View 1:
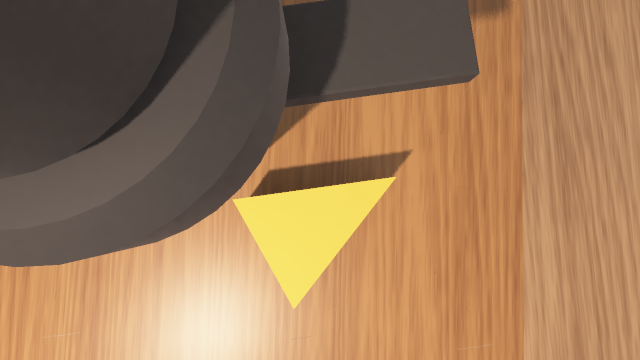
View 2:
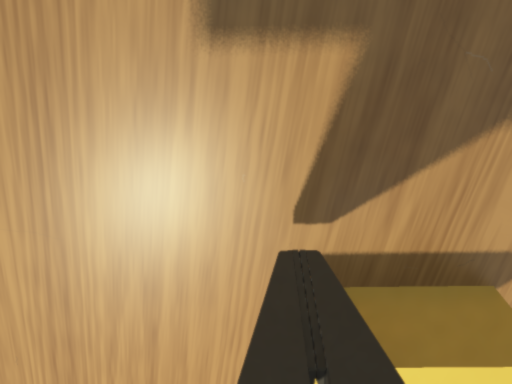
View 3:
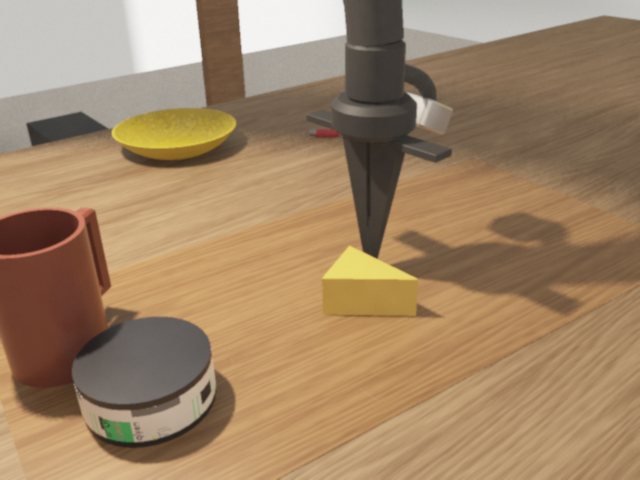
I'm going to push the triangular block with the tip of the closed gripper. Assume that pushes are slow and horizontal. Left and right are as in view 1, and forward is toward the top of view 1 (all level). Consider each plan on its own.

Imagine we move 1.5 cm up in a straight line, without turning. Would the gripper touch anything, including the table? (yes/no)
no

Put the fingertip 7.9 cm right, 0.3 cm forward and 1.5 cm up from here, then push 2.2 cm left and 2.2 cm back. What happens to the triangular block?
It slides, and turns clockwise by about 10° (seen from above).

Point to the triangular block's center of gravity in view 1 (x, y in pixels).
[309, 225]

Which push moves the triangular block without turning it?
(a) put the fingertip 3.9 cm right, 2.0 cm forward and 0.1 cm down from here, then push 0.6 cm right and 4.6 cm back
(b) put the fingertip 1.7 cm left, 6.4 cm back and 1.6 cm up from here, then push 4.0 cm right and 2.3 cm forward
(b)

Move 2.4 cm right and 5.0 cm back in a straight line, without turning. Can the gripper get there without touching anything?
No

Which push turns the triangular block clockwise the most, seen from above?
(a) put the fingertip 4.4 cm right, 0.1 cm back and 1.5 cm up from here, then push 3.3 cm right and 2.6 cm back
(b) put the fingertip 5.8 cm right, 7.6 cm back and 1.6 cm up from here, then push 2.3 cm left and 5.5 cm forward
(a)

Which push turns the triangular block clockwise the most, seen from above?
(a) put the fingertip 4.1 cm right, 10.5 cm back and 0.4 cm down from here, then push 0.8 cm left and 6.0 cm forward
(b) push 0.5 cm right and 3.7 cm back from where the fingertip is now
(a)

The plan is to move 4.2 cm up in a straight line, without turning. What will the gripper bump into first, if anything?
Nothing
